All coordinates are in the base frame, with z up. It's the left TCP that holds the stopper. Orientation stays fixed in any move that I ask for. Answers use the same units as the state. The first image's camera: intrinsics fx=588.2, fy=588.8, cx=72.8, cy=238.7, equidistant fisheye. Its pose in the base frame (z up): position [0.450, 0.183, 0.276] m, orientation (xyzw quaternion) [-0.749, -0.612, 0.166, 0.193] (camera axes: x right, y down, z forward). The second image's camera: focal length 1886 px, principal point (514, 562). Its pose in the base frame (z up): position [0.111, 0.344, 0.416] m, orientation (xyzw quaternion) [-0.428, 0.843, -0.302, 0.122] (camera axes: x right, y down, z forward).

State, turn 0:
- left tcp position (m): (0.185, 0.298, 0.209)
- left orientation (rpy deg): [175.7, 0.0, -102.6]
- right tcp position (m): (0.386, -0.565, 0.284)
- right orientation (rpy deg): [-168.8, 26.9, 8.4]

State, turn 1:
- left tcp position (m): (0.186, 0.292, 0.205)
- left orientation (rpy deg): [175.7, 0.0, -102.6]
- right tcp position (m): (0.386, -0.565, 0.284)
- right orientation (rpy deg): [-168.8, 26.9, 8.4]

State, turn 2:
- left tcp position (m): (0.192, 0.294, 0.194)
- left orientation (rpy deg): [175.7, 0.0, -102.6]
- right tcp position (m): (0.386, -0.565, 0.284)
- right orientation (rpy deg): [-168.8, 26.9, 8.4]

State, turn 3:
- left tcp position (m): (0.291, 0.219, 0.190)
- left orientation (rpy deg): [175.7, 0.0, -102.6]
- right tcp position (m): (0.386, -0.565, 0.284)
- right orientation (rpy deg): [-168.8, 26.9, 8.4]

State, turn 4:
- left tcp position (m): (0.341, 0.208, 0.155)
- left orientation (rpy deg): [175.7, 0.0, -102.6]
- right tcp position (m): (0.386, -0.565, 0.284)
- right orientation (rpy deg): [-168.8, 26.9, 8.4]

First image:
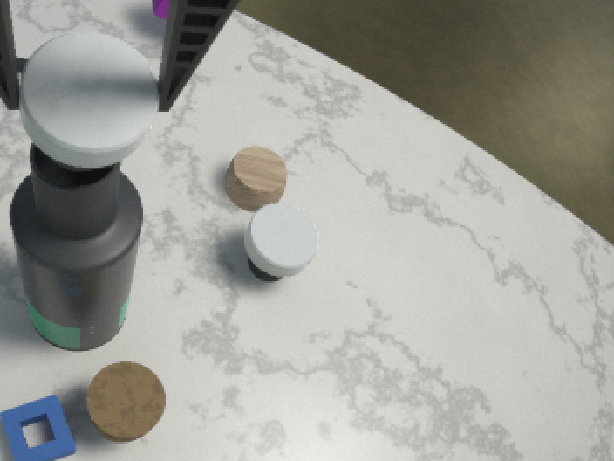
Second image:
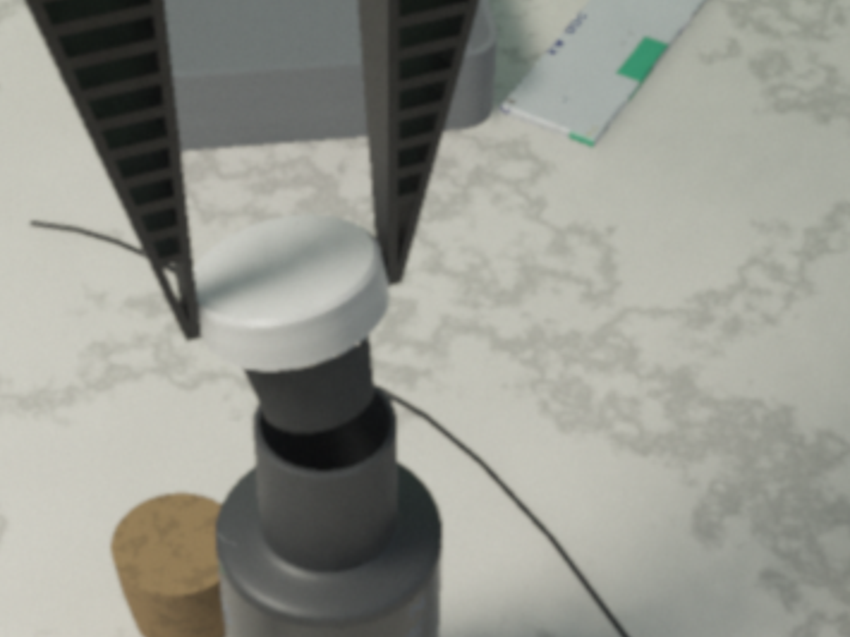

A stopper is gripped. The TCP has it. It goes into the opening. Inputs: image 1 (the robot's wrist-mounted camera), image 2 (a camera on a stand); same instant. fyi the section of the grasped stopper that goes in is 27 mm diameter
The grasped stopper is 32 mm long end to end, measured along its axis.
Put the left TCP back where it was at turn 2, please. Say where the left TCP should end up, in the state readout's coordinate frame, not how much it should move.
(0.192, 0.294, 0.194)
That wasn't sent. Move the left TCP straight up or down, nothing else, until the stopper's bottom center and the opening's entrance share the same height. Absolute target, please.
(0.341, 0.208, 0.147)
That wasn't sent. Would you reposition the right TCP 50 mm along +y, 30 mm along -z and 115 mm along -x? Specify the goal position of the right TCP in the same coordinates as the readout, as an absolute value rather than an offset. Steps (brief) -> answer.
Now at (0.386, -0.565, 0.284)
Move by (-0.115, 0.050, -0.030)
x: 0.386 - 0.115 = 0.271
y: -0.565 + 0.050 = -0.515
z: 0.284 - 0.030 = 0.254
=> (0.271, -0.515, 0.254)
